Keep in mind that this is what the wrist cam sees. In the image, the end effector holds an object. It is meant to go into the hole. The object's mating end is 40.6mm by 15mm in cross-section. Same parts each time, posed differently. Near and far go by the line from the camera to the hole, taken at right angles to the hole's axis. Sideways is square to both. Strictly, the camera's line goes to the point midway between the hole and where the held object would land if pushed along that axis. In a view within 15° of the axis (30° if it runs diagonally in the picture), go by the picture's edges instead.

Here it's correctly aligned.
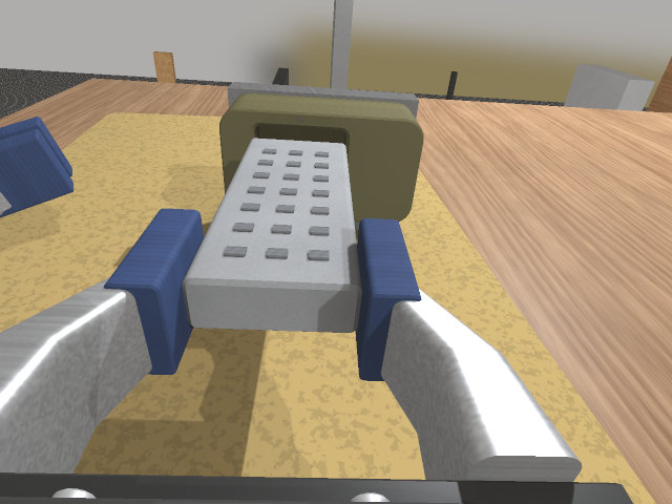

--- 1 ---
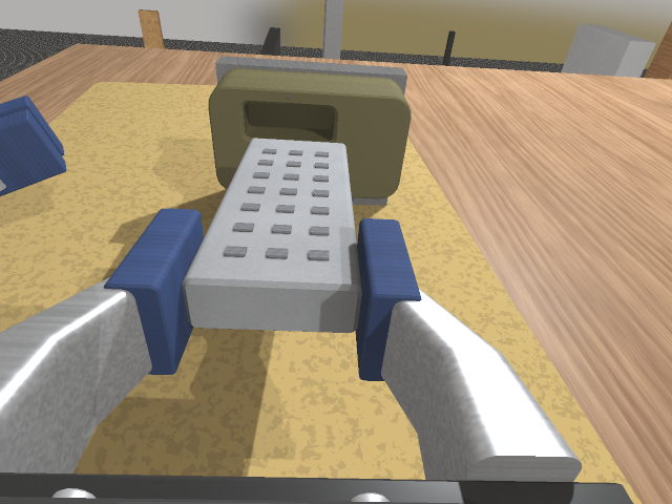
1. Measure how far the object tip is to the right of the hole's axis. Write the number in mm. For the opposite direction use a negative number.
6.0

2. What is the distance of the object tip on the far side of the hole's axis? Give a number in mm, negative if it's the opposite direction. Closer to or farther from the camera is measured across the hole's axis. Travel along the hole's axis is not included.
5.3

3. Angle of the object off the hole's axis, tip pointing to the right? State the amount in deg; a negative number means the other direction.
2

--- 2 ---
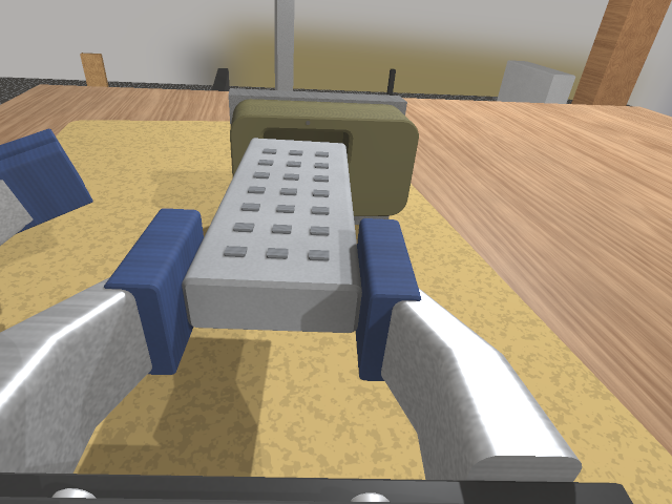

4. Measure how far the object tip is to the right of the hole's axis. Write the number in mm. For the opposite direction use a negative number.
-4.8

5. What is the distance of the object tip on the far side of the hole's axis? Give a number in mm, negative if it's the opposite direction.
-6.1

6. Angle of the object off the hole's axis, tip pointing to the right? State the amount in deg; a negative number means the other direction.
8

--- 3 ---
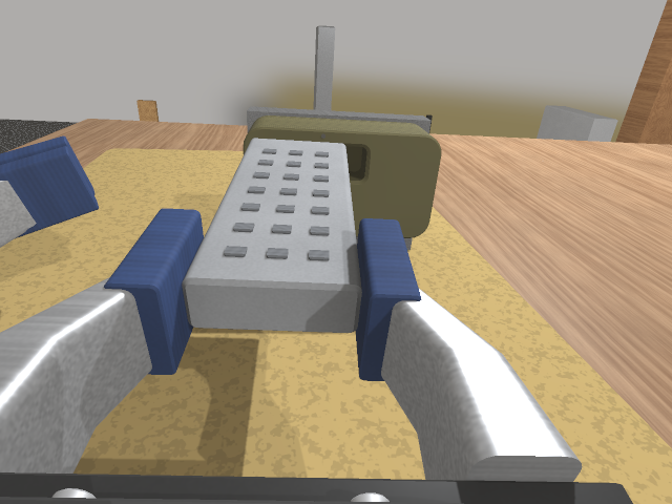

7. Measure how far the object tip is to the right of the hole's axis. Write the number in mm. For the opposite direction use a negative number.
-10.7

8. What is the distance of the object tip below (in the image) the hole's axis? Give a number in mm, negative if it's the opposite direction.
-6.6

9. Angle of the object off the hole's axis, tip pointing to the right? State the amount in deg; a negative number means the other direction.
3

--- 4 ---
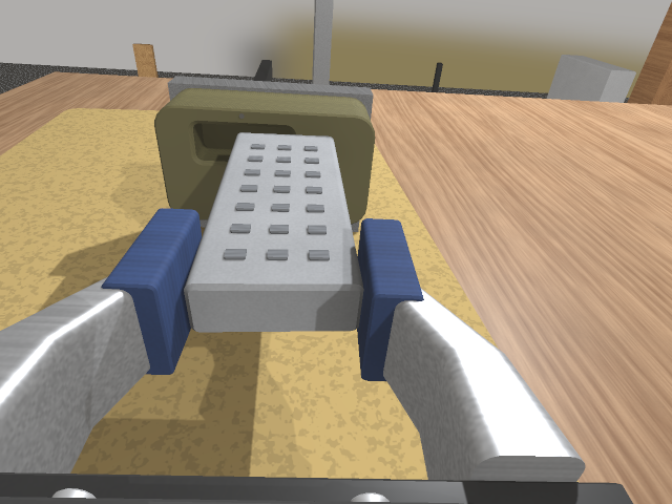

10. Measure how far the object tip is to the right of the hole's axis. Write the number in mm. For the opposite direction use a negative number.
17.7

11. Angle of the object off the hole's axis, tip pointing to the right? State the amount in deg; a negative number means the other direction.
-2

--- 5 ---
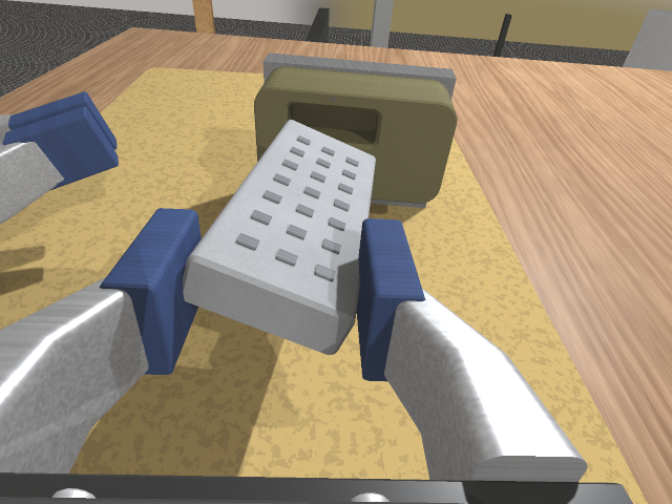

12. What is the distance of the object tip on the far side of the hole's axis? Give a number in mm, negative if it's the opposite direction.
2.7

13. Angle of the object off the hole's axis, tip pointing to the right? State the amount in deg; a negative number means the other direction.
4

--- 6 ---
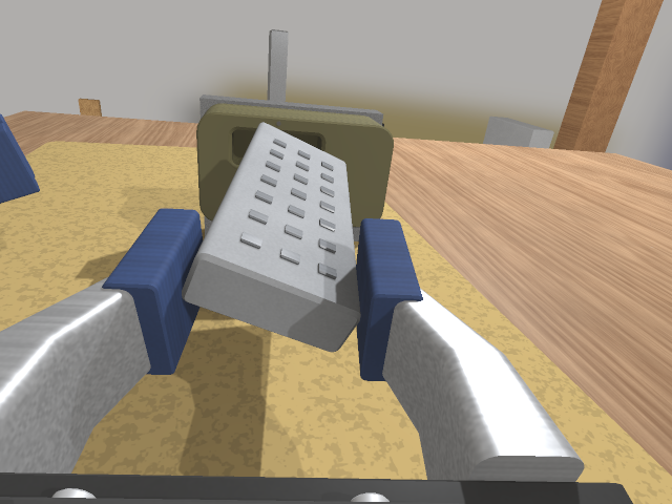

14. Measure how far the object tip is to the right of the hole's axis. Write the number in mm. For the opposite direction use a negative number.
8.2

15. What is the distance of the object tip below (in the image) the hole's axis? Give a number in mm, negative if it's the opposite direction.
-1.5

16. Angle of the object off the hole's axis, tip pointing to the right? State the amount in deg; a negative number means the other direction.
9

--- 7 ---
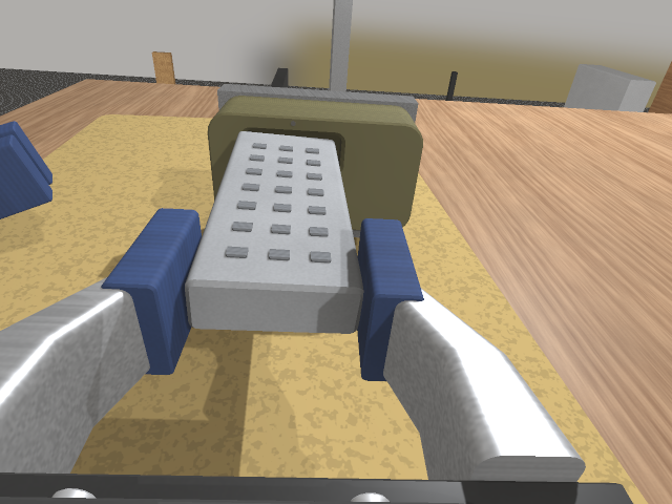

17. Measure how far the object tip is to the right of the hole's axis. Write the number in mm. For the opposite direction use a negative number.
-2.8

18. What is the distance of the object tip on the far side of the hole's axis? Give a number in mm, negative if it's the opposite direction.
-0.6

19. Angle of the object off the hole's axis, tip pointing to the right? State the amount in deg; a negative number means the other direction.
-4
